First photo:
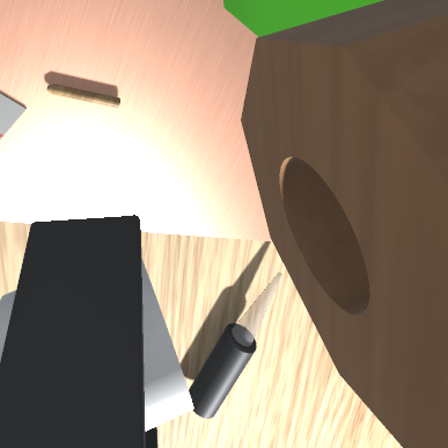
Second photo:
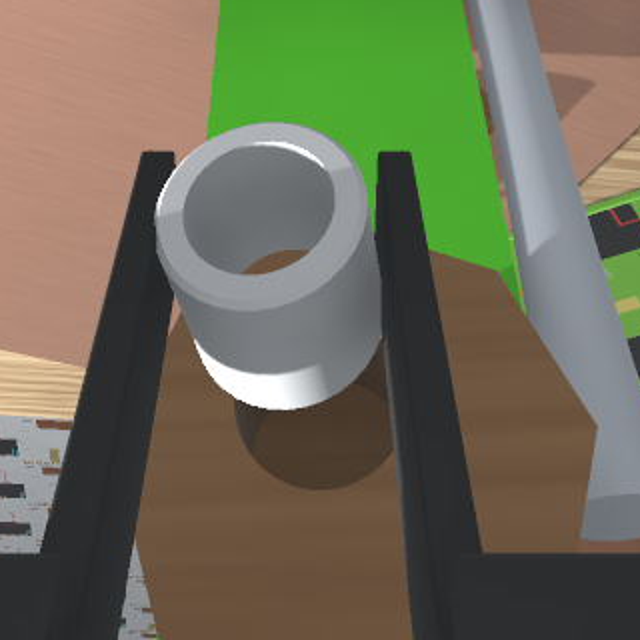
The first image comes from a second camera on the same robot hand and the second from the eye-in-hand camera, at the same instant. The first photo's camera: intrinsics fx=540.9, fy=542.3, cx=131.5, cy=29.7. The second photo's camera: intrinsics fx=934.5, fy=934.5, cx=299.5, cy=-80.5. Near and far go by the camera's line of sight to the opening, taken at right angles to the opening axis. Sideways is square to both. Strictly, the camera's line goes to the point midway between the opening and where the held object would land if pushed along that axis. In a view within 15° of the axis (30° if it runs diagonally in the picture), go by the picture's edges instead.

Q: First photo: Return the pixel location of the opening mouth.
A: (319, 232)

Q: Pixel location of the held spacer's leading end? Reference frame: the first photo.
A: (162, 320)

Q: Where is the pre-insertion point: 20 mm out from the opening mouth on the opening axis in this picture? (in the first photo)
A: (196, 278)

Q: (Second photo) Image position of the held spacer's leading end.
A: (289, 310)

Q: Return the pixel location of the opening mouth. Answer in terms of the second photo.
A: (321, 393)

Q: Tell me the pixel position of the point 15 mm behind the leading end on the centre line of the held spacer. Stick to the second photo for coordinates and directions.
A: (267, 234)

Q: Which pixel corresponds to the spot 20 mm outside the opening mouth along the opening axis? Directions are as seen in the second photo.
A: (309, 315)

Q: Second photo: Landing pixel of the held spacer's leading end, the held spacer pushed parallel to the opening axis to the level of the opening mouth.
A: (307, 417)

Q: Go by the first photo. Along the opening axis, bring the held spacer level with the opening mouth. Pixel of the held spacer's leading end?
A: (330, 255)

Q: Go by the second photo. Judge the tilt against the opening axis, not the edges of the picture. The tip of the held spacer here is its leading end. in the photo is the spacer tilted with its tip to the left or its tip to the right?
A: right

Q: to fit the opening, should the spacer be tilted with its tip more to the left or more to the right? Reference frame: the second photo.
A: left

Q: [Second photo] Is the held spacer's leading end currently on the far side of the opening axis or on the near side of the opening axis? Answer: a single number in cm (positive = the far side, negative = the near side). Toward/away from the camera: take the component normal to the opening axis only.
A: -0.26

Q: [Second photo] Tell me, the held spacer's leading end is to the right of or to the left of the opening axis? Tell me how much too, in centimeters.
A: 0.23 cm left

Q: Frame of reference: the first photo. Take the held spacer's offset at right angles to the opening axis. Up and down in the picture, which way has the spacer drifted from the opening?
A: Down

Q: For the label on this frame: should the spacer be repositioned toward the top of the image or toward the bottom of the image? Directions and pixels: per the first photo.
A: Top

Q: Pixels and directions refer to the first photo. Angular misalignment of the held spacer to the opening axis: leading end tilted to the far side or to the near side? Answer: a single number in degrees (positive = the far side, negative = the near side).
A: -3

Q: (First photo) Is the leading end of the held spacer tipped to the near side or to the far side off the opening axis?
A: near side
